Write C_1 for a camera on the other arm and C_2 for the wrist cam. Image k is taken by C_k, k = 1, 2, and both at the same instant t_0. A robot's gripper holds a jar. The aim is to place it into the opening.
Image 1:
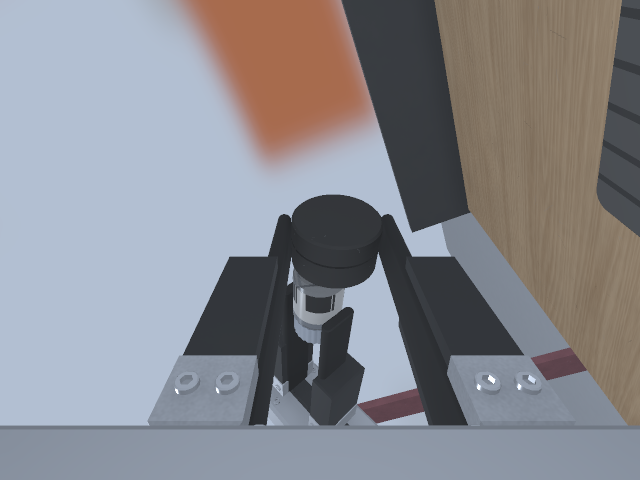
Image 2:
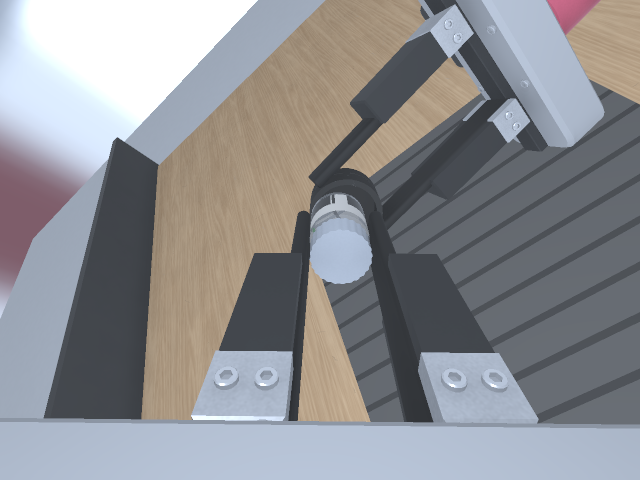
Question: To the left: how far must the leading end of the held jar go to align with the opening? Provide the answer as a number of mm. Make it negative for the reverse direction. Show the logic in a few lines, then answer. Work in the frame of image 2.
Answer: Leading end at (337, 215), opening at (346, 214)
Gap along the axis ≈ 10.4 mm
Pushed straight in, it lands at (336, 208)
Its miss has a component of 8.4 px to the left
Scale that way ≈ 1.78 px/mm
Offset = 8.4 / 1.78 = 4.7 mm
Answer: -4.7
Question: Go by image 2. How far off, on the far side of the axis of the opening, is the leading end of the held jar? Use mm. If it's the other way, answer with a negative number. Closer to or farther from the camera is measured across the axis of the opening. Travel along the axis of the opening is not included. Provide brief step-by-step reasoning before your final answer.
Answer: Image 2: leading end at (337, 215), opening at (346, 214)
Image 1: leading end at (319, 270), opening at (333, 257)
Let g be the gap along the axis, d the offset away from image 2's camera, and s the offset to the right in image 2
s ≈ -4.7 mm
In image 2 it looks -0.2 mm out along the axis: 0.39 g + 0.92 d + 0.03 s = -0.2
In image 1 it looks 7.3 mm out along the axis: 0.74 g - 0.45 d + 0.5 s = 7.3
Solving: g = 10.3 mm, d = -4.4 mm
Answer: -4.4
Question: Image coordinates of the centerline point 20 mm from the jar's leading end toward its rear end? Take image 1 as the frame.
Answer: (318, 296)
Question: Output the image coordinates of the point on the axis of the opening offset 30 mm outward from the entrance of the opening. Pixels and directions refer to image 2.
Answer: (349, 238)
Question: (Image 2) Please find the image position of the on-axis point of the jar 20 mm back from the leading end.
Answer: (338, 231)
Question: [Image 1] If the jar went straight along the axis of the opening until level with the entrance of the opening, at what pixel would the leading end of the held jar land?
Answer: (320, 255)
